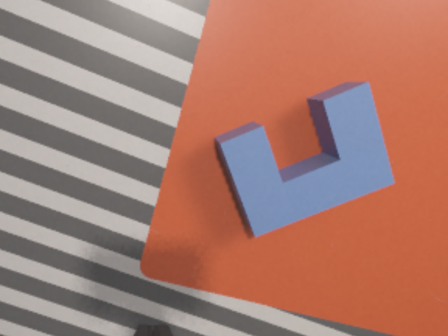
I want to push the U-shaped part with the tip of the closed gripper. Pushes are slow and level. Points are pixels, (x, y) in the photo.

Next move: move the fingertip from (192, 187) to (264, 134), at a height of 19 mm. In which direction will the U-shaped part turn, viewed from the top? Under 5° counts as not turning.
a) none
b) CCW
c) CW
c

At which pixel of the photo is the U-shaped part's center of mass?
(303, 165)

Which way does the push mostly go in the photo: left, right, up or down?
right
